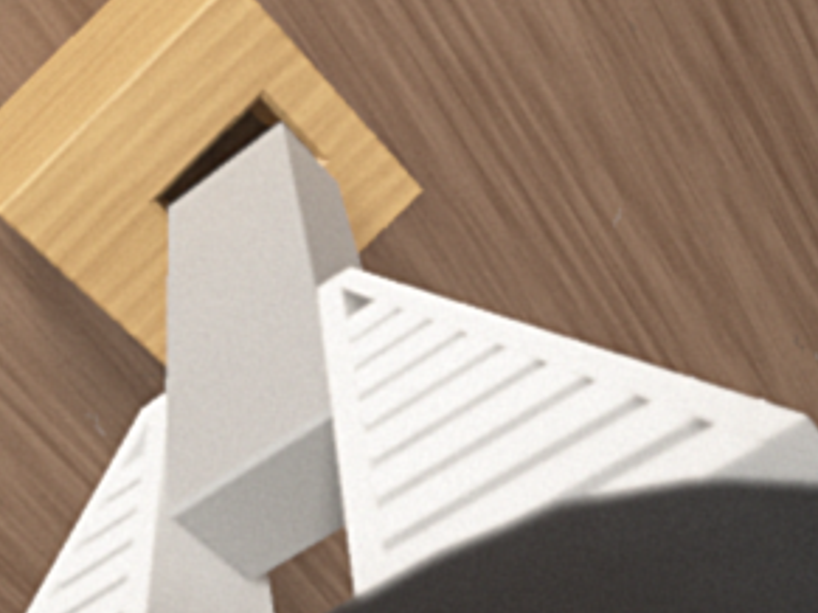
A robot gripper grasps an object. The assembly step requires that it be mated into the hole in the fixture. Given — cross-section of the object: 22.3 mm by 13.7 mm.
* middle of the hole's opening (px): (239, 181)
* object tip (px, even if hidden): (252, 193)
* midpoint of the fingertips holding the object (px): (282, 379)
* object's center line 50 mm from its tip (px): (281, 416)
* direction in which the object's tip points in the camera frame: [0.00, -0.47, 0.88]
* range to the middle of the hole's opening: 16.4 cm
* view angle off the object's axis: 30 degrees
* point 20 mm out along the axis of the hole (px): (281, 219)
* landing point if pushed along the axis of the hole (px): (243, 185)
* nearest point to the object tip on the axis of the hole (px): (248, 189)
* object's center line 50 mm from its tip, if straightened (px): (391, 319)
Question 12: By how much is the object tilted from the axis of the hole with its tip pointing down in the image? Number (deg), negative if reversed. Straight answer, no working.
-14
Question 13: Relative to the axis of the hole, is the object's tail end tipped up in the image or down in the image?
down
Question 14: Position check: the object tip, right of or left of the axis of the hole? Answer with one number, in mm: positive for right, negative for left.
0.7
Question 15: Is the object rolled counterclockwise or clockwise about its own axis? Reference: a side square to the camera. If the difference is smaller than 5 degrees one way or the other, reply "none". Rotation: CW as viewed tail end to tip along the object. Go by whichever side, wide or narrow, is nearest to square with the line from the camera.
counterclockwise
